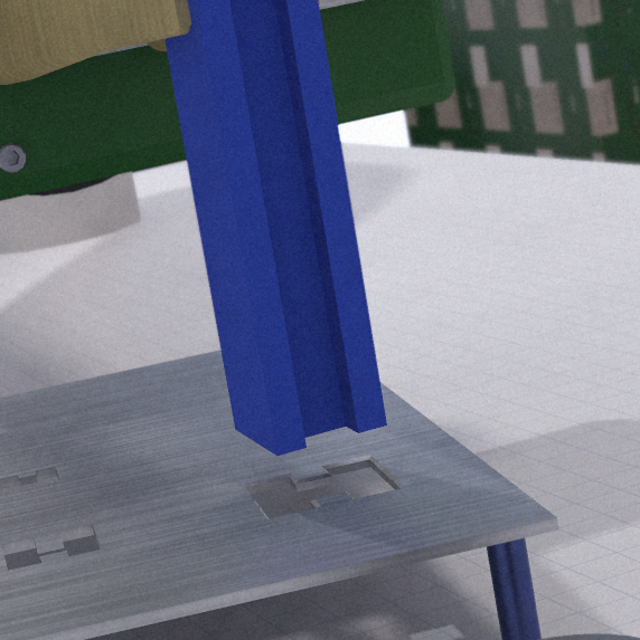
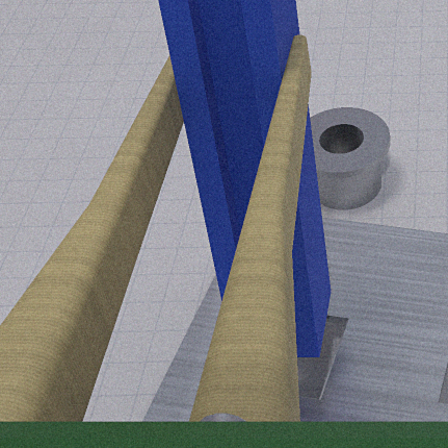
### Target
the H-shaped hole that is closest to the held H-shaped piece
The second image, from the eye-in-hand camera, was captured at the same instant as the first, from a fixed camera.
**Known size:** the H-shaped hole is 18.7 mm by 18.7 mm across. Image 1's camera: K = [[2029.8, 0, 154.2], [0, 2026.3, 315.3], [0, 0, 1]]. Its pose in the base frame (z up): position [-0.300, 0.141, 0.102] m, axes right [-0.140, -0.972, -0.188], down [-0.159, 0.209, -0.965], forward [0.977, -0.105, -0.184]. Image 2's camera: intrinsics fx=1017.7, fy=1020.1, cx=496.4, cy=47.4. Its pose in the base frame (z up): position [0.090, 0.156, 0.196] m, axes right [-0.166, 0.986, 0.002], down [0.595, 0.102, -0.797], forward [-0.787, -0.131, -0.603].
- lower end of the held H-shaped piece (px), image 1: (309, 427)
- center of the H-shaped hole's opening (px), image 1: (321, 485)
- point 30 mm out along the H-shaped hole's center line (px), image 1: (283, 279)
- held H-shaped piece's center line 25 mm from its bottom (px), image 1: (280, 255)
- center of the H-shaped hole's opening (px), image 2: (288, 350)
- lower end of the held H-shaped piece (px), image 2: (283, 323)
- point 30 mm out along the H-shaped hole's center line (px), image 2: (268, 250)
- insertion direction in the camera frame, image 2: [0.00, 0.80, 0.60]
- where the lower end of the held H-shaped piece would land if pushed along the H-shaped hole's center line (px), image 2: (289, 350)
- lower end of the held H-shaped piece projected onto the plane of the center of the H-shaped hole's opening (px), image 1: (320, 486)
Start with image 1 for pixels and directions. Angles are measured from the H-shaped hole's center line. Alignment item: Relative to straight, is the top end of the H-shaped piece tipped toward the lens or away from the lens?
The top end is tipped 3° toward the lens.
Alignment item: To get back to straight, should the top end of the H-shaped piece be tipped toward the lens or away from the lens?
The top end should be tipped 3° away from the lens.
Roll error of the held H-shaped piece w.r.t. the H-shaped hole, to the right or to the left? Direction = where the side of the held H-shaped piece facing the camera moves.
right
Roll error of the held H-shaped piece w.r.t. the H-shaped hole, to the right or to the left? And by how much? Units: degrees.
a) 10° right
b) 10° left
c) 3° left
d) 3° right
a
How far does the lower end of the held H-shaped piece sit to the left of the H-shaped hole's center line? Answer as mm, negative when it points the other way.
+0.1
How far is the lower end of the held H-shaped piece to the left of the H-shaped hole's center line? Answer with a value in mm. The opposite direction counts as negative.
+0.1
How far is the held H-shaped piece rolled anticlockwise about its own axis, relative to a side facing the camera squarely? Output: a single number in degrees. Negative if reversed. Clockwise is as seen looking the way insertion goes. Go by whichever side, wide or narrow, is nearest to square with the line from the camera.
+20
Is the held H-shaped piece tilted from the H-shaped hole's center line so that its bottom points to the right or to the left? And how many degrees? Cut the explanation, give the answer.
1° left
